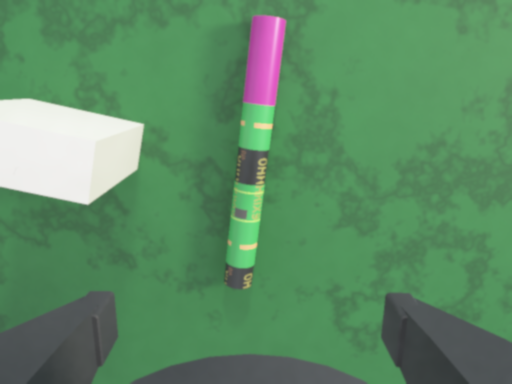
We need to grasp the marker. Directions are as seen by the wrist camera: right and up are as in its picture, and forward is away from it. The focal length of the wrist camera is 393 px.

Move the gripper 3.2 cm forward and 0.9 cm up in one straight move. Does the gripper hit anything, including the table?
No

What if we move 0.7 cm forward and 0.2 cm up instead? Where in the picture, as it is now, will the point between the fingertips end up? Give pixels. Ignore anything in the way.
[250, 303]

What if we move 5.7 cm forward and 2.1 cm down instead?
[251, 321]

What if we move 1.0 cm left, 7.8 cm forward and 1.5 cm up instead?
[235, 245]

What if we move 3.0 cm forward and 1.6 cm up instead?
[251, 256]

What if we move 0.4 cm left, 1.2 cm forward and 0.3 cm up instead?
[241, 297]

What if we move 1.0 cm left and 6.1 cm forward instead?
[232, 278]

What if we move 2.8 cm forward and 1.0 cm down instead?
[251, 317]
